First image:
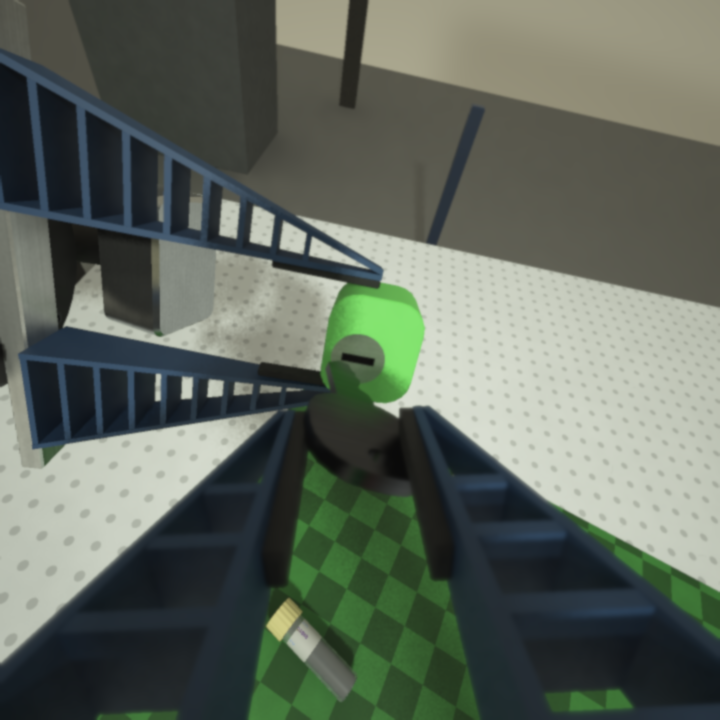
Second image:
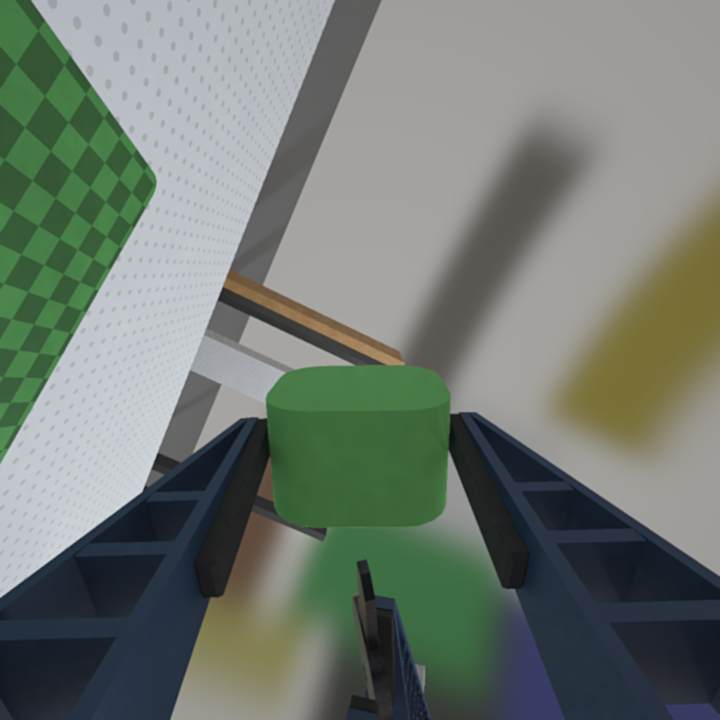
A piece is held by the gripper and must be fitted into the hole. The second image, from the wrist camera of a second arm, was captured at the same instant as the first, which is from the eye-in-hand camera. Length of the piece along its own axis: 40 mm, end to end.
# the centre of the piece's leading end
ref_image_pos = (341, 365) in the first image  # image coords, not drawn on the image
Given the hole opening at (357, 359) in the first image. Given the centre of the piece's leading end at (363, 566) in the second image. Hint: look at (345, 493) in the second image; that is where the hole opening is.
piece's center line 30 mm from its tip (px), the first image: (368, 443)
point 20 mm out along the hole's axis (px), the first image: (353, 396)
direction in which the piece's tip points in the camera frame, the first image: [-0.19, -0.40, 0.90]
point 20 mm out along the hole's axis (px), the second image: (348, 587)
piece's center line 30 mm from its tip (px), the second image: (370, 658)
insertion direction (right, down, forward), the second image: [-0.02, -0.97, -0.24]
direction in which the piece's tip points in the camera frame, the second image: [-0.06, -0.89, -0.46]
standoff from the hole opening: 12 mm
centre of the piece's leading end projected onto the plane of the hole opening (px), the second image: (362, 506)
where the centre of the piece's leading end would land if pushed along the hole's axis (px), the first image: (345, 346)
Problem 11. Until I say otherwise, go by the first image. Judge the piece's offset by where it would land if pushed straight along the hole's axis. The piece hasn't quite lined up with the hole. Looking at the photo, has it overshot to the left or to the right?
It has overshot to the left.
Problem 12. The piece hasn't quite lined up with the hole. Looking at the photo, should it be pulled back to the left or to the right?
It should be pulled back to the right.
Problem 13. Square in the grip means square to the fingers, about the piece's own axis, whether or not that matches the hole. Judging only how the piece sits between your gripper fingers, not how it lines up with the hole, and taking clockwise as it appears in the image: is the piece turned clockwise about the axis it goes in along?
Yes
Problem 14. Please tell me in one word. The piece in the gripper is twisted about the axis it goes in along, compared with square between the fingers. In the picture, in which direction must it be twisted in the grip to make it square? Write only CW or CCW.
CCW
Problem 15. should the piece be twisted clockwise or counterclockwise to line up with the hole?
counterclockwise
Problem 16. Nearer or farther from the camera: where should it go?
farther
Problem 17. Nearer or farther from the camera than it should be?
nearer
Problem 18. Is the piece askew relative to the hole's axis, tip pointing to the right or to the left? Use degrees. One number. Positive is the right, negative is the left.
-13
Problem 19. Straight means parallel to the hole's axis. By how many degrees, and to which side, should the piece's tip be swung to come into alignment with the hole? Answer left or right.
13 degrees, right
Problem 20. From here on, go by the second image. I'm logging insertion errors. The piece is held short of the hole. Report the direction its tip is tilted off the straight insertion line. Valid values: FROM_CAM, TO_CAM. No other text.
TO_CAM
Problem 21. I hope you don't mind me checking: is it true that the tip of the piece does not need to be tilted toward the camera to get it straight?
Yes
